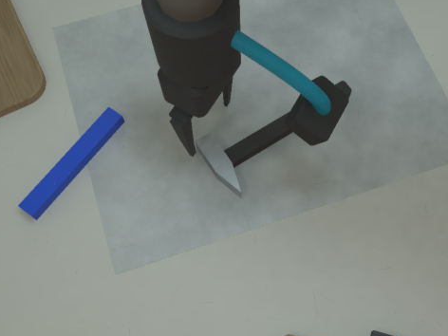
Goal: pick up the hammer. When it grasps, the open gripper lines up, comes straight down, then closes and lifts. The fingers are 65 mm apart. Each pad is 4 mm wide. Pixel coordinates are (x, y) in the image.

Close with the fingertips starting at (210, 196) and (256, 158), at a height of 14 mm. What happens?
It's held firmly, and lifts cleanly.
